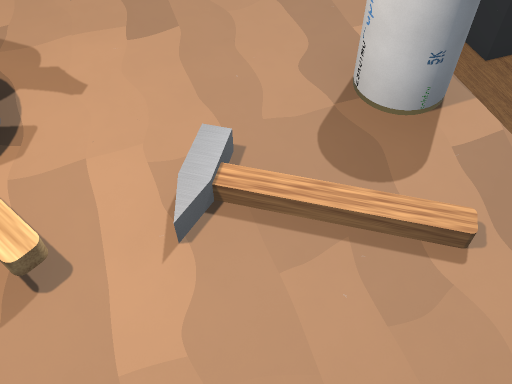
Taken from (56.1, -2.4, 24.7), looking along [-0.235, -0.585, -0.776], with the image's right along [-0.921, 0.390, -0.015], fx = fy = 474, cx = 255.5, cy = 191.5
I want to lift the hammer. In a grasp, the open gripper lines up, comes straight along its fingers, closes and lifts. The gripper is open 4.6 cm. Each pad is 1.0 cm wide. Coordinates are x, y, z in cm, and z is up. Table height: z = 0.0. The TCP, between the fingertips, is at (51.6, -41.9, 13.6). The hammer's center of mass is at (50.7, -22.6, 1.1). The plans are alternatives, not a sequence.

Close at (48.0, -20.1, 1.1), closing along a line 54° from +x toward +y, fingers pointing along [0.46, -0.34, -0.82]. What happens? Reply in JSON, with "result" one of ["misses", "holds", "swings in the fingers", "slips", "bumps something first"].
{"result": "holds"}

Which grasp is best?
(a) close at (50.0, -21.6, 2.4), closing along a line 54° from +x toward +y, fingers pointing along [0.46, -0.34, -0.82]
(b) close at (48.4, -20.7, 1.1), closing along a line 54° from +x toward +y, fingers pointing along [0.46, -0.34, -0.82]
(b)

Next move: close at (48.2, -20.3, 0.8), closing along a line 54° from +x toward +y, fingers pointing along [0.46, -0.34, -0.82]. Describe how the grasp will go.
It's held firmly, and lifts cleanly.

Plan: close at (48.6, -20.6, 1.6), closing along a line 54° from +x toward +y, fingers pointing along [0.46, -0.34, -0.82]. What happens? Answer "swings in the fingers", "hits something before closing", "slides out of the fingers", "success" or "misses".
success
